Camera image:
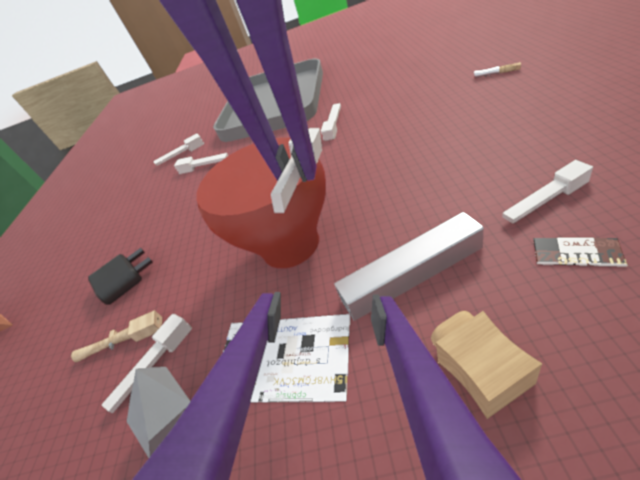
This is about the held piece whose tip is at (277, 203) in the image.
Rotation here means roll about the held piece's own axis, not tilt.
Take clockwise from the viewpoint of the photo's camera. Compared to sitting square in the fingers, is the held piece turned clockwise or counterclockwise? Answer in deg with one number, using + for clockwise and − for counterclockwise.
+9
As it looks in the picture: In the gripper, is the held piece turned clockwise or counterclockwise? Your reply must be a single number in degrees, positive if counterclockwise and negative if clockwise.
-9
